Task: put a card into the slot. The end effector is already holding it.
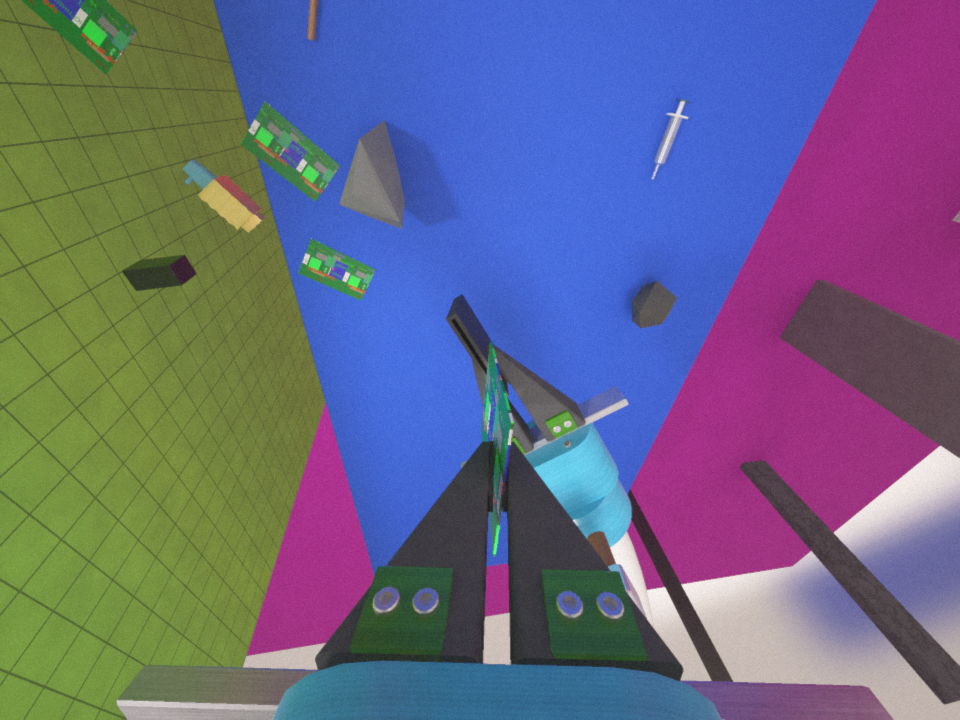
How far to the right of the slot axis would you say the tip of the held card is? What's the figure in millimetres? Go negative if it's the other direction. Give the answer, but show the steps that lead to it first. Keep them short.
Tip at (486, 387), slot at (478, 359)
Gap along the axis ≈ 13.0 mm
Pushed straight in, it lands at (486, 377)
Its miss has a component of 7.8 px to the right
Scale that way ≈ 1.7 px/mm
Offset = 7.8 / 1.7 = 4.6 mm
Answer: 4.6
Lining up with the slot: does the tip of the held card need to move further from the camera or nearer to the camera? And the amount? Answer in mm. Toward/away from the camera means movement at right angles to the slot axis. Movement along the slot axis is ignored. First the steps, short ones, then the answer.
Tip at (486, 387), slot at (478, 359)
Gap along the axis ≈ 13.0 mm
Pushed straight in, it lands at (486, 377)
Its miss has a component of 18.3 px further from the camera
Scale that way ≈ 1.56 px/mm
Offset = 18.3 / 1.56 = 11.7 mm
Answer: 11.7 mm nearer
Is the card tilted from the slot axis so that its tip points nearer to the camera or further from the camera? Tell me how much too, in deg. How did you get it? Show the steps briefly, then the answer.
If it were straight, the card would be seen about 26° from end-on
It's seen about 24° from end-on
Its tail end leans 26 - 24 = 2° nearer to the camera, so its tip points further from the camera
Answer: 2 degrees further
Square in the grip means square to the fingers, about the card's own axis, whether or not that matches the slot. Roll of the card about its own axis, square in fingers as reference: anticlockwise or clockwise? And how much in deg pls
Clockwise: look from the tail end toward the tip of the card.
6 degrees clockwise
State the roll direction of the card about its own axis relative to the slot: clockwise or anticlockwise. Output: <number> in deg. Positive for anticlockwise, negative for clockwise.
-36
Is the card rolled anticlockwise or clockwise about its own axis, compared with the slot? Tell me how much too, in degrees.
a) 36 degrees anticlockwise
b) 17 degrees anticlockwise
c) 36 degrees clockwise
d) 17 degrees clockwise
c
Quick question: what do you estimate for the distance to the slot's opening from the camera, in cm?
20.5 cm
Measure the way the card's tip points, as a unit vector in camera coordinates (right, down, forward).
[-0.07, -0.32, 0.94]
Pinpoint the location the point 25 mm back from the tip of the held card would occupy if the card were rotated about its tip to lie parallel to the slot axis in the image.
(486, 409)
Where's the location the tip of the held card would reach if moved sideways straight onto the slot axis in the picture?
(478, 367)
